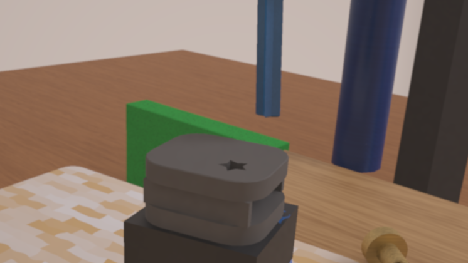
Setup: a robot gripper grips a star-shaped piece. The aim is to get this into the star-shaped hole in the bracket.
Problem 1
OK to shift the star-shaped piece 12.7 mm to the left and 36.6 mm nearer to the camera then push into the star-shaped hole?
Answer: Not yet. Tilt the star-shaped piece's tail end 3.4° to the right and 3.6° nearer to the camera, pivoting on its tip. Then make that move, and slide it straight in.
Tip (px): [269, 115]
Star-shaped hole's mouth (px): [233, 165]
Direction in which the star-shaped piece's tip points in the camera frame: [0.00, 0.96, 0.28]
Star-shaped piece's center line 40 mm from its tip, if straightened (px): [277, 22]
